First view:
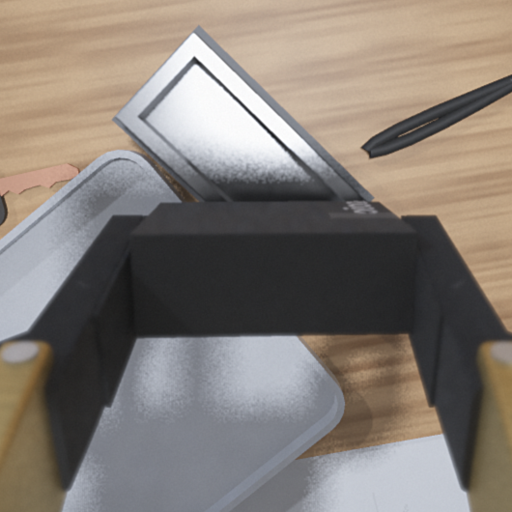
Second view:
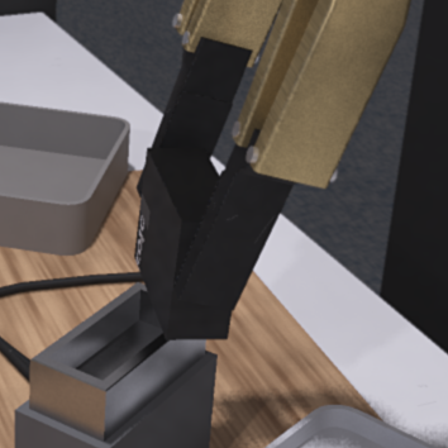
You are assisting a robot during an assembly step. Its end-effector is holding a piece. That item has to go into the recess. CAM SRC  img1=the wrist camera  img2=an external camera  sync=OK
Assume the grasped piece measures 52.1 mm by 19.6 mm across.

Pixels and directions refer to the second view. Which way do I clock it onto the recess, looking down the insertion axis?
Clockwise
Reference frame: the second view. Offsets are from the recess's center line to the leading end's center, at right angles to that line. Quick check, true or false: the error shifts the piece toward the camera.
False
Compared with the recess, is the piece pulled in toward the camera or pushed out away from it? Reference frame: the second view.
Pushed out
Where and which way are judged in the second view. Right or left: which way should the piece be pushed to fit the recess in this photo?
It should be pushed to the left.
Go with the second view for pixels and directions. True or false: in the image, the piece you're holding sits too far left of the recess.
False
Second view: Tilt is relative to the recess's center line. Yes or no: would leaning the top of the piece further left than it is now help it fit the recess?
yes
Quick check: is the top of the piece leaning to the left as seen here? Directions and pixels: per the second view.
No.
